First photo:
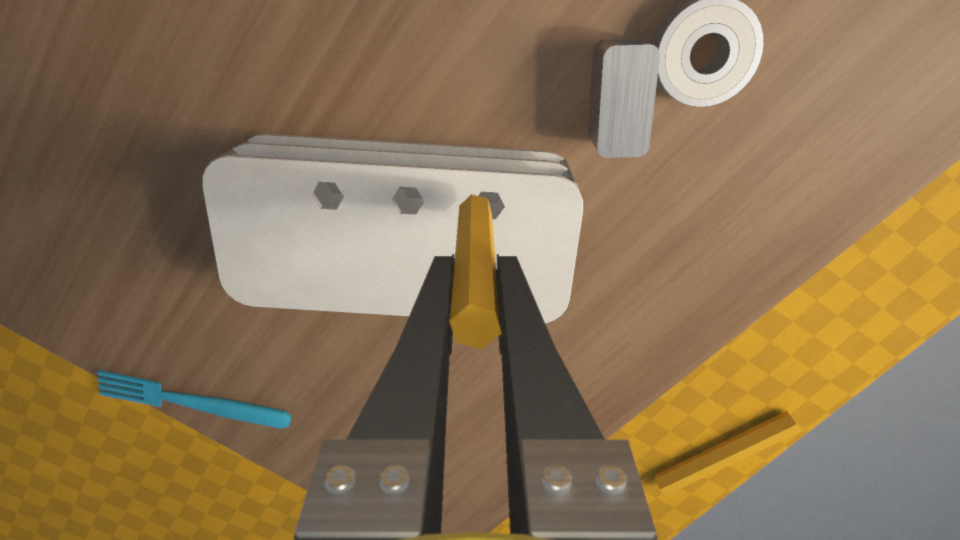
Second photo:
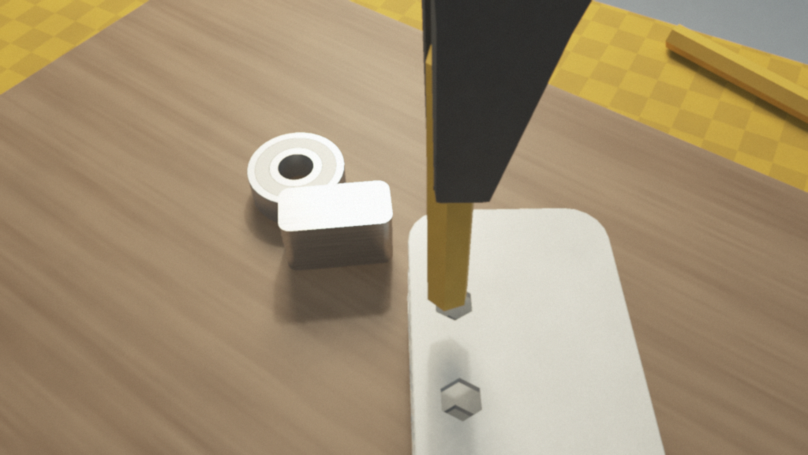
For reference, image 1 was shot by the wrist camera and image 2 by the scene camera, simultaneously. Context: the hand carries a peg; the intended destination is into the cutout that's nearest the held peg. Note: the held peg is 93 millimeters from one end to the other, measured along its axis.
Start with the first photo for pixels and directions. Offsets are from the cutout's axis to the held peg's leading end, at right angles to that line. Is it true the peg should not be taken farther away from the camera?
No
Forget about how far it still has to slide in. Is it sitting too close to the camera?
Yes
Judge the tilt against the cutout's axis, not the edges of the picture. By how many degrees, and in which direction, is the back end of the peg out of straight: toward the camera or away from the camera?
2°, toward the camera
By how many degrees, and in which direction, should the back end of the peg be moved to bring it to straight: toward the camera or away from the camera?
2°, away from the camera
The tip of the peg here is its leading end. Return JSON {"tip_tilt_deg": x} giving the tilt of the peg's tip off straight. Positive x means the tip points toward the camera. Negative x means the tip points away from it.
{"tip_tilt_deg": -2}
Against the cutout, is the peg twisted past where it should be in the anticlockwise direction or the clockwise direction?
clockwise
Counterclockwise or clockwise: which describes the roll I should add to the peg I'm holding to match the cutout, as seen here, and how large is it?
Counterclockwise, 13°.
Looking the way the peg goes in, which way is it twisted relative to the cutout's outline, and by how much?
Clockwise, 13°
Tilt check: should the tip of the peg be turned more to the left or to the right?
right
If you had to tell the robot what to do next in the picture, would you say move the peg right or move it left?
I'd say move it right.
